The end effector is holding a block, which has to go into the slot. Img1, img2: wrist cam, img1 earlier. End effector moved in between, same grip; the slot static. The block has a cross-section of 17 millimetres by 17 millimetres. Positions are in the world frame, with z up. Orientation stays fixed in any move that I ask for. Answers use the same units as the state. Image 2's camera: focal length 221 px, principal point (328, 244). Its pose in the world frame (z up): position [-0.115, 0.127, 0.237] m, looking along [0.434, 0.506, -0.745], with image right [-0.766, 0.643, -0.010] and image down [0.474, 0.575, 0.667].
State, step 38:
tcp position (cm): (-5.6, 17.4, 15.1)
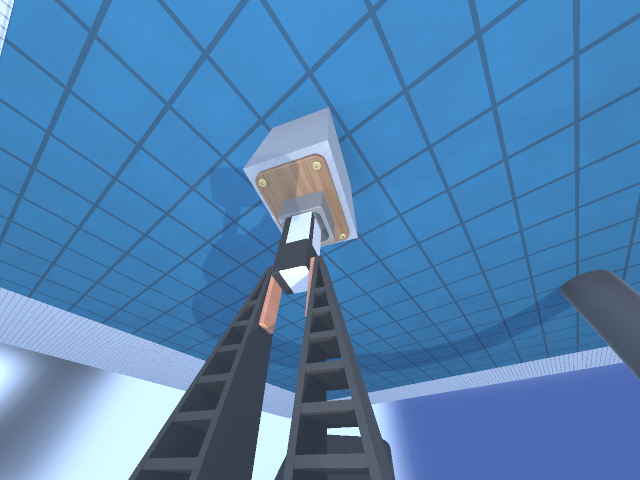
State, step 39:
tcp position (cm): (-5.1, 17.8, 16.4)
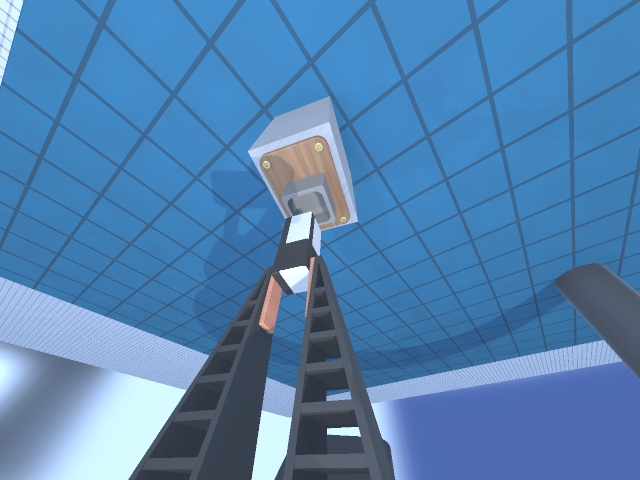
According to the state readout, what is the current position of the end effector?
(-5.1, 17.8, 16.4)

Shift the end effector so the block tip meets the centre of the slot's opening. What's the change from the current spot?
(-0.3, 0.1, -1.4)

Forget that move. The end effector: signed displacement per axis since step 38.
(0.5, 0.4, 1.3)

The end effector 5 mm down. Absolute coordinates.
(-5.1, 17.8, 15.9)
